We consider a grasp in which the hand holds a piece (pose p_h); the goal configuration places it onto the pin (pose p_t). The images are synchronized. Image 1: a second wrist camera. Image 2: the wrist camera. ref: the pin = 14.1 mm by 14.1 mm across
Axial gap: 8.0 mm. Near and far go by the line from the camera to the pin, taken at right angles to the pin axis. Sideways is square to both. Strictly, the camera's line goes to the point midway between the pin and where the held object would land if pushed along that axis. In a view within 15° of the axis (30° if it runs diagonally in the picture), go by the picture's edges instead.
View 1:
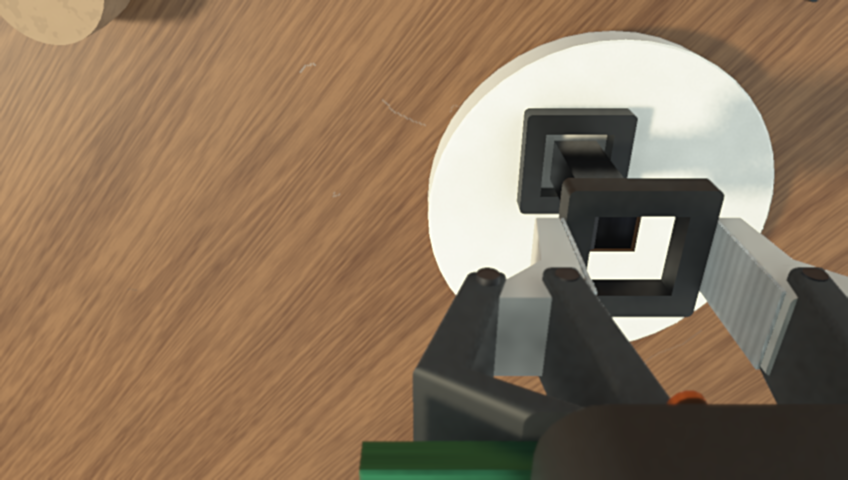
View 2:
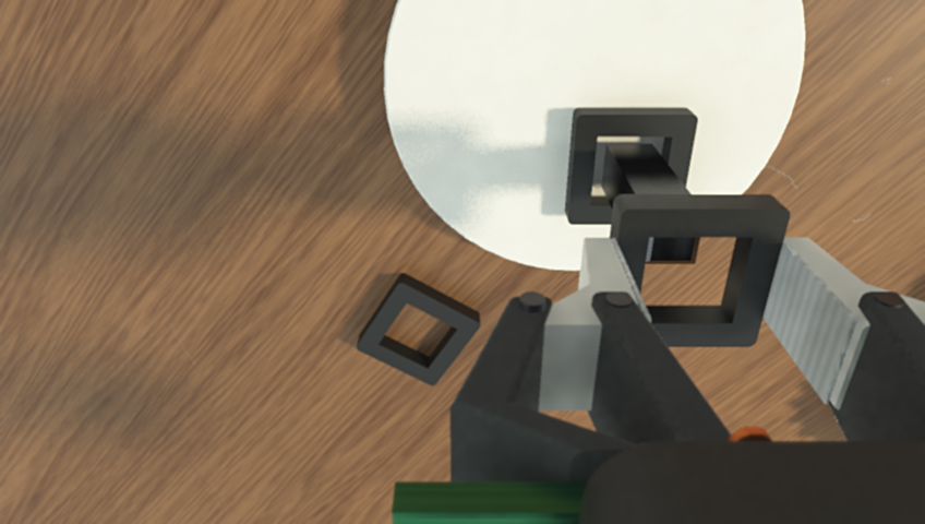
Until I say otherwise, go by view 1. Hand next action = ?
It's lined up and straight, so slide it straight on.
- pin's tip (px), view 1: (615, 232)
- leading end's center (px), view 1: (625, 242)
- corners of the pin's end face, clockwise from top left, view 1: (598, 215), (637, 215), (631, 249), (593, 249)
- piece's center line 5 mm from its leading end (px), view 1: (631, 252)
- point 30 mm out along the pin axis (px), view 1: (653, 297)
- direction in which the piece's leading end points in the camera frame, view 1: [0.00, -0.49, 0.87]
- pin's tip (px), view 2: (673, 242)
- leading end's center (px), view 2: (682, 264)
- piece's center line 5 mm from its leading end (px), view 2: (688, 275)
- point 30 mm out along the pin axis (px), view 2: (716, 311)
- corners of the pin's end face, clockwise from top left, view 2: (655, 223), (698, 223), (691, 260), (649, 260)
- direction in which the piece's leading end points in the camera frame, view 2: [0.00, -0.49, 0.87]
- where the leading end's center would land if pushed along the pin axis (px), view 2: (672, 248)
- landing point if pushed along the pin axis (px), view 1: (616, 227)
